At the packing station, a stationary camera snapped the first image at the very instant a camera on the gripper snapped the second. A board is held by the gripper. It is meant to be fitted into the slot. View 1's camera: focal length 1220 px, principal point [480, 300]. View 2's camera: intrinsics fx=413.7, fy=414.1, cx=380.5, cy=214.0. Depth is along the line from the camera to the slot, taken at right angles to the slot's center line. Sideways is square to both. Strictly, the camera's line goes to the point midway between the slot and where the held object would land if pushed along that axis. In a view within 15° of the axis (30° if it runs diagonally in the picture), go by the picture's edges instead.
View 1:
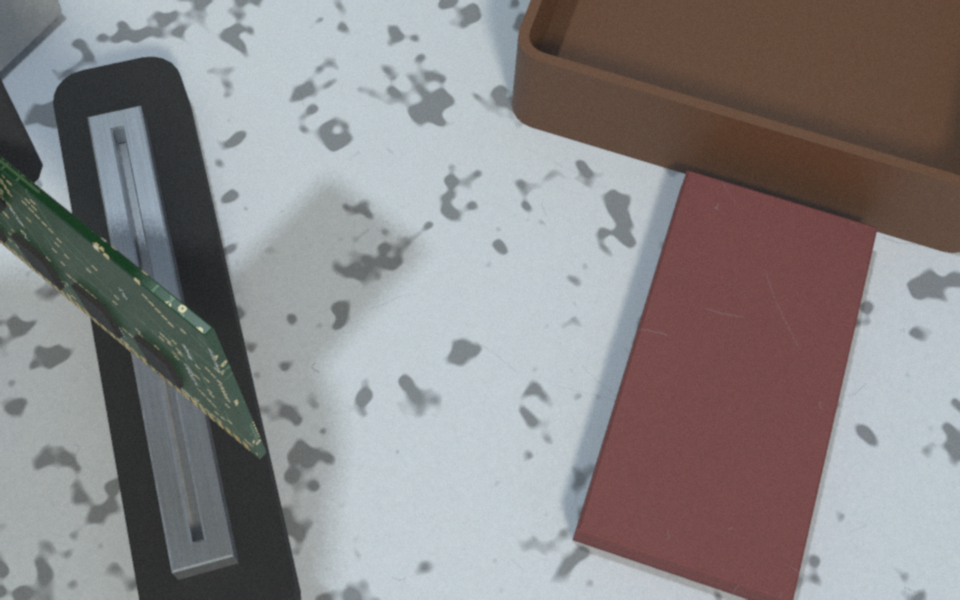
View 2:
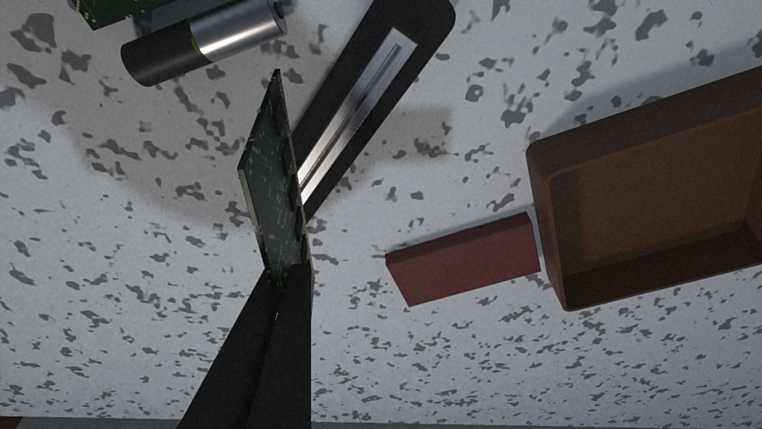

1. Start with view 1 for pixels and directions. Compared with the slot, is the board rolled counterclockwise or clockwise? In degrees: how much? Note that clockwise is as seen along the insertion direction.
counterclockwise, 35°
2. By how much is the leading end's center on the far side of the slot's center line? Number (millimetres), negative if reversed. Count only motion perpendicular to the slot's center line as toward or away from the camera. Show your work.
View 1: leading end at [63, 290], slot at [154, 319]
View 2: leading end at [298, 193], slot at [335, 138]
Let g be the gap along the axis, d the offset away from view 1's camera, and s the offset to the right in view 1
s ≈ -11.7 mm
In view 1 it looks 12.1 mm out along the axis: 0.44 g + 0.9 d + 0.04 s = 12.1
In view 2 it looks 22.1 mm out along the axis: 0.49 g - 0.86 d + 0.13 s = 22.1
Solving: g = 39.1 mm, d = -5.2 mm
So: -5.2
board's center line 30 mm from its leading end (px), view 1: [10, 210]
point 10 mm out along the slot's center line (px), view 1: [144, 300]
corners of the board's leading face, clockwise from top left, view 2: [276, 76], [281, 76], [314, 273], [311, 273]
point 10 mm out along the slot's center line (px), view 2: [334, 149]
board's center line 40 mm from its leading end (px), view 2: [286, 271]
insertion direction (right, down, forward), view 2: [-0.05, -0.64, 0.77]
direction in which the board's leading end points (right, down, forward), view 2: [-0.05, -0.64, 0.76]
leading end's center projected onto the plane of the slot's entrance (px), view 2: [307, 142]
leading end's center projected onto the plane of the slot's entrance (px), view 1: [116, 366]
